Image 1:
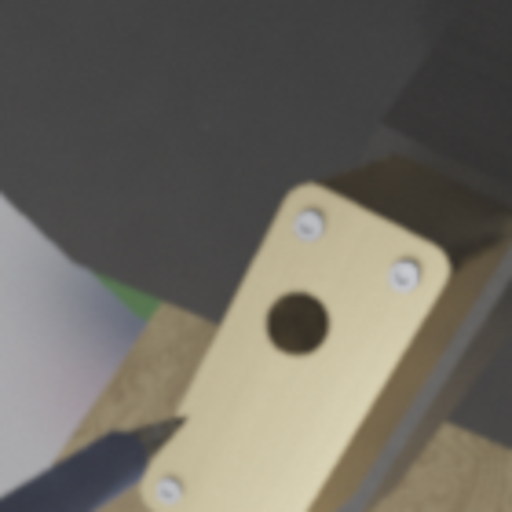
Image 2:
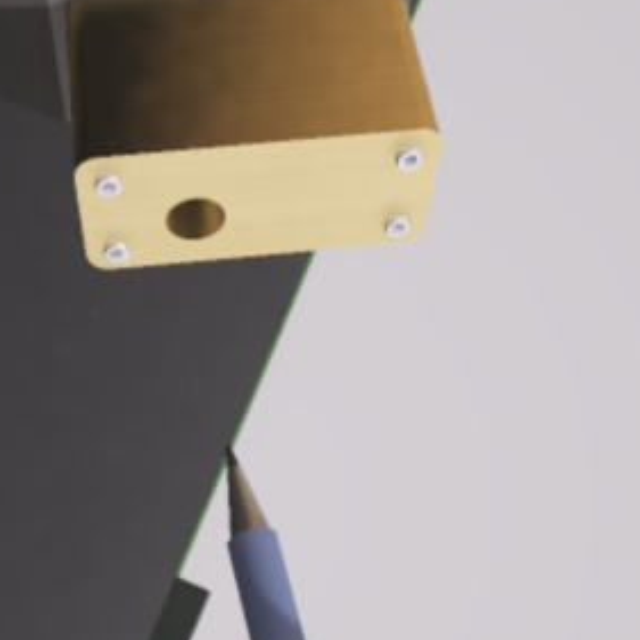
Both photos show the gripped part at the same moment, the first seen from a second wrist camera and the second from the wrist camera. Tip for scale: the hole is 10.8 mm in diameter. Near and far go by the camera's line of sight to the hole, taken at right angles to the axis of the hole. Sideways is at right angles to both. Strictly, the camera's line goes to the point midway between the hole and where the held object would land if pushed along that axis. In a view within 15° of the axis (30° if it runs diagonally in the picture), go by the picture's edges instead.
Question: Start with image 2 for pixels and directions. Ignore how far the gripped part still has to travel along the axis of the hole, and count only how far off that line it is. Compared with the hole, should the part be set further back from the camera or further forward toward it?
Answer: Further back
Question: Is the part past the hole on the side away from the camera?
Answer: No
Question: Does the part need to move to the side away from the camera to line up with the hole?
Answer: Yes
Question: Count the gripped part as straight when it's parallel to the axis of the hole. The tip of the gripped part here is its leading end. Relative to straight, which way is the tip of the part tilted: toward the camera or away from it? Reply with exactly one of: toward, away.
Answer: toward
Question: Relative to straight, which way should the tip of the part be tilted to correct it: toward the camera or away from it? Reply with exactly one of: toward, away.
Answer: away
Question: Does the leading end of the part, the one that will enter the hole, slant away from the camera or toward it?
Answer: toward
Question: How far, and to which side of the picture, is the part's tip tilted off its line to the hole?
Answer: 6° to the left
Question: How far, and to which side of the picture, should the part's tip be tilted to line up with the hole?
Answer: 6° to the right
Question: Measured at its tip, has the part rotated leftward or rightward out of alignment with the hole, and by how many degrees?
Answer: Leftward, 6°
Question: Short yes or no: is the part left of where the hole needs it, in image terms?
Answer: No
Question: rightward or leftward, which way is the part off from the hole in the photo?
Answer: rightward
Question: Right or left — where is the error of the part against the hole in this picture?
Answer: Right
